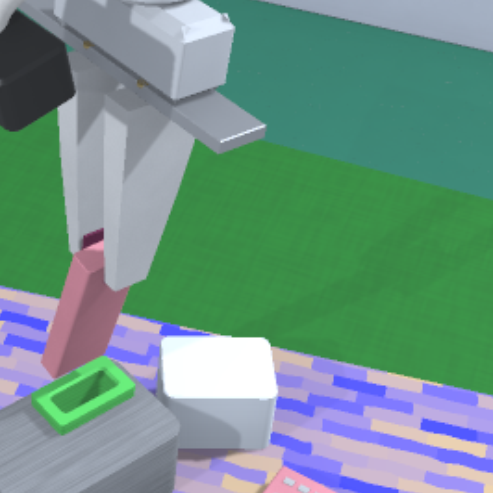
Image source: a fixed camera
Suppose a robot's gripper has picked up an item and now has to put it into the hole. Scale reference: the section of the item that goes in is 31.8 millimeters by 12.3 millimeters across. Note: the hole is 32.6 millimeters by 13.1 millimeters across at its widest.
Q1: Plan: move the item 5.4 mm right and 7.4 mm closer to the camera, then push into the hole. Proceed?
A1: No. Tilt the item's rear end 10° left and 10° farther from the camera, pivoting on its tip. Then make that move, and slide it straight in.
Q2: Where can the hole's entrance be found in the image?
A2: (83, 389)
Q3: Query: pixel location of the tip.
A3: (73, 357)
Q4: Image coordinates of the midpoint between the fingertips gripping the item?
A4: (107, 267)
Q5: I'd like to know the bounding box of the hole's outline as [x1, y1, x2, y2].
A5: [48, 367, 118, 412]
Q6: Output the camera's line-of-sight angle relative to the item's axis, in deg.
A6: 35°
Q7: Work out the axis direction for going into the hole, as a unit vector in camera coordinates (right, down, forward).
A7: [0.01, 0.77, 0.64]
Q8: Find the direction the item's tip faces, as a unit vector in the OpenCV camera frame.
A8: [-0.16, 0.63, 0.76]
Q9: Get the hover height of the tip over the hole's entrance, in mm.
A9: 14.4 mm
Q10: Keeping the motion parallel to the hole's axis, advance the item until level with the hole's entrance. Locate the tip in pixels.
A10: (72, 378)
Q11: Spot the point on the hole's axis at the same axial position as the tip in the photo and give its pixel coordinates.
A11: (84, 368)
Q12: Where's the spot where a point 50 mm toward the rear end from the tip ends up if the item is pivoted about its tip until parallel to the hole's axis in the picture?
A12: (74, 280)
